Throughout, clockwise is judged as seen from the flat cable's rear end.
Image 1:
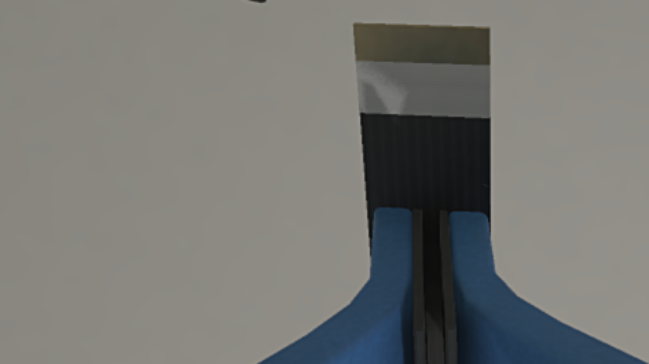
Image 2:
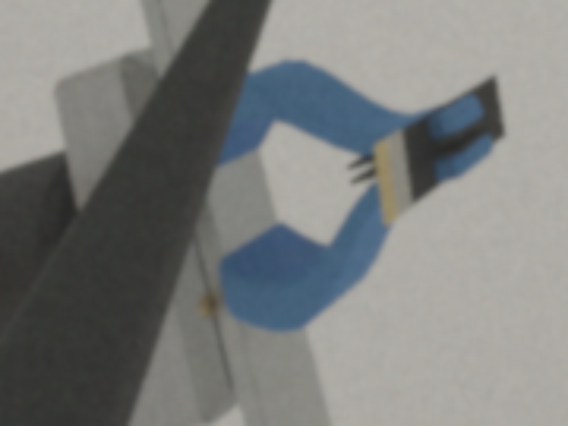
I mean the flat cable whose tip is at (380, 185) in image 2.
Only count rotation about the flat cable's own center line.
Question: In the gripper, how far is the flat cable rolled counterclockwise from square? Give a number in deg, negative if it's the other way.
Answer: +10.5
